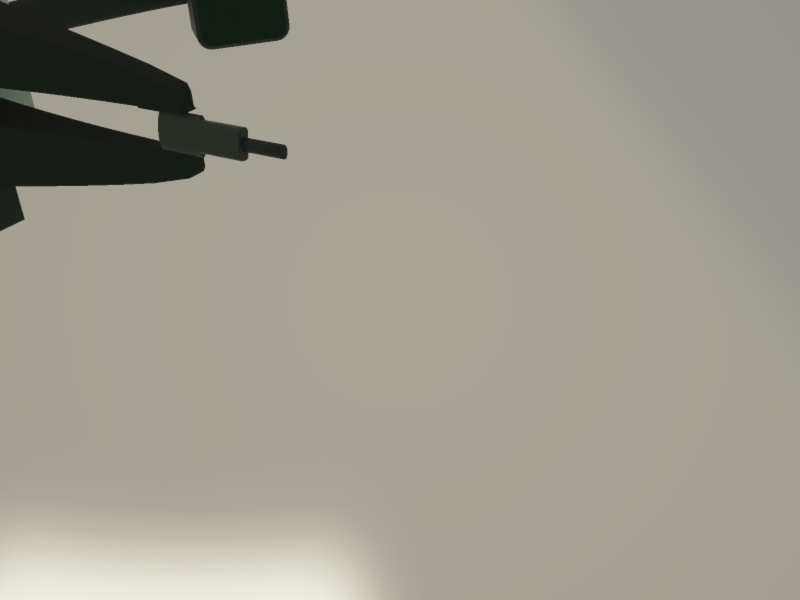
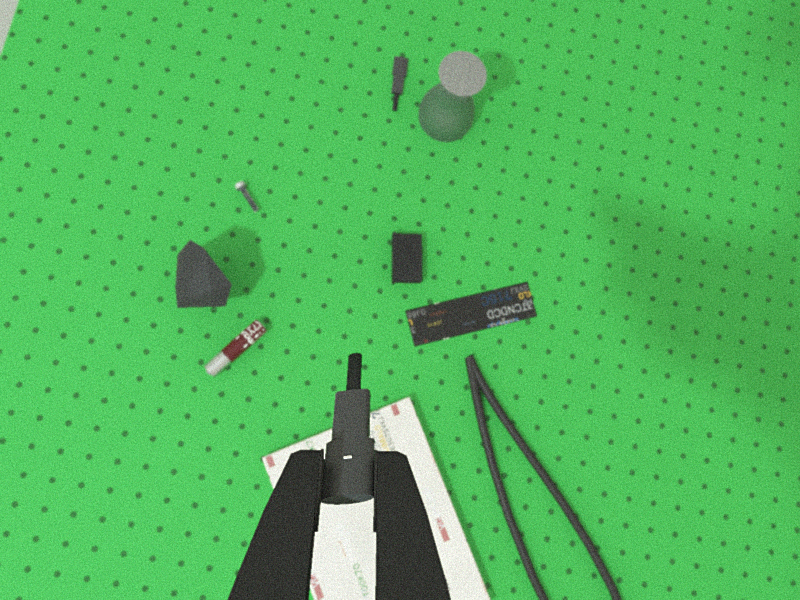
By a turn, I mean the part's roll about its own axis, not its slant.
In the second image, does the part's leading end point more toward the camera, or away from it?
Away

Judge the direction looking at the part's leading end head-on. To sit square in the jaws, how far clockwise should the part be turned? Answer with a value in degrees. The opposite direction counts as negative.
-10
